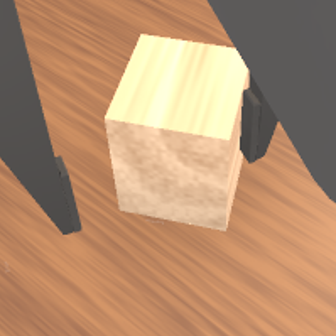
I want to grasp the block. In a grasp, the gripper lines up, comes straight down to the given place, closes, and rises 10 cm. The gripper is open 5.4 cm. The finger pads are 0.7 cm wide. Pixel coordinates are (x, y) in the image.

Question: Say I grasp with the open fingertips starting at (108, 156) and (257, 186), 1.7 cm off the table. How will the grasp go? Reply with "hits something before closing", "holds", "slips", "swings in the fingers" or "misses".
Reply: holds
